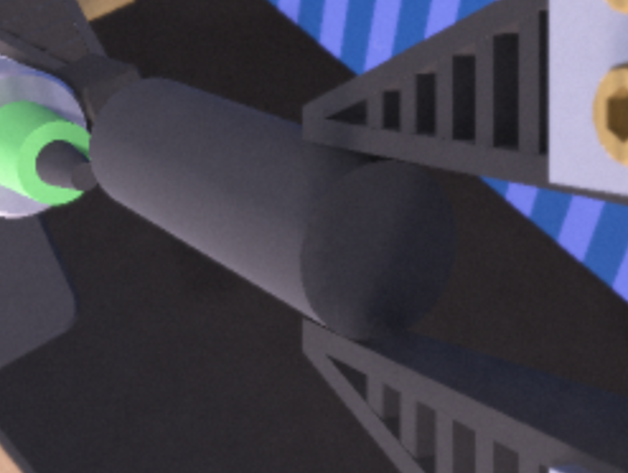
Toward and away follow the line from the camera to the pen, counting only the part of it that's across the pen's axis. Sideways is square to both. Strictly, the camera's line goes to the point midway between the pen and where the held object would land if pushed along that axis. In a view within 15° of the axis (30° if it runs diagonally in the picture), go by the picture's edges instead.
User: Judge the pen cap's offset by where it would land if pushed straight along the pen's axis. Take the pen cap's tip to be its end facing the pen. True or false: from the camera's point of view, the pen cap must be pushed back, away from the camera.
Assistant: False

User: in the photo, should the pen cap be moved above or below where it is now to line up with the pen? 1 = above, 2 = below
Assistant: 2
